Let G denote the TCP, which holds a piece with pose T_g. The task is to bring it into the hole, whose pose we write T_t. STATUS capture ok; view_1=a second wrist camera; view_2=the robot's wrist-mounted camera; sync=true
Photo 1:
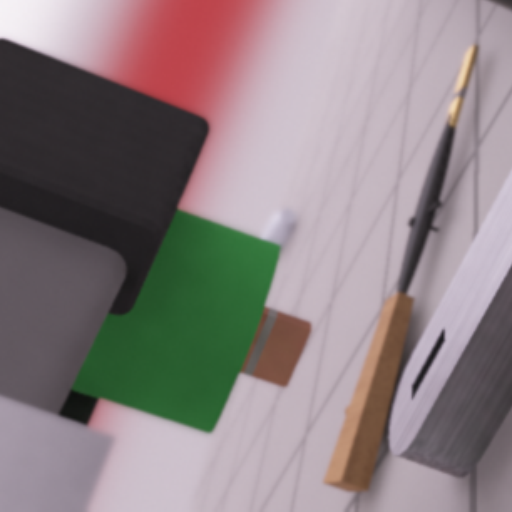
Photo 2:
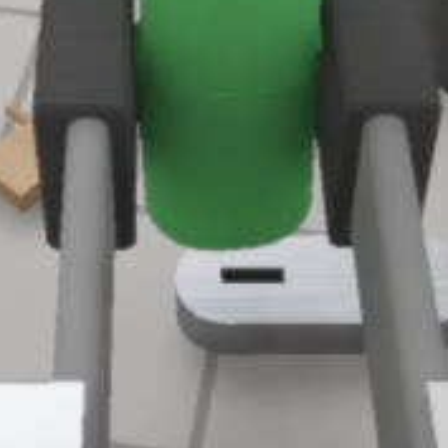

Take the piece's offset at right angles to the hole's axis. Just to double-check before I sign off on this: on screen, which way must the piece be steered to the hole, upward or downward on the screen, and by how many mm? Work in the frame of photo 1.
Upward, 4 mm
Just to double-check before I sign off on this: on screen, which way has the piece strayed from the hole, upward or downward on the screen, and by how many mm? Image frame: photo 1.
Downward, 4 mm
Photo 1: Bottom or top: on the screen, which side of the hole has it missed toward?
bottom
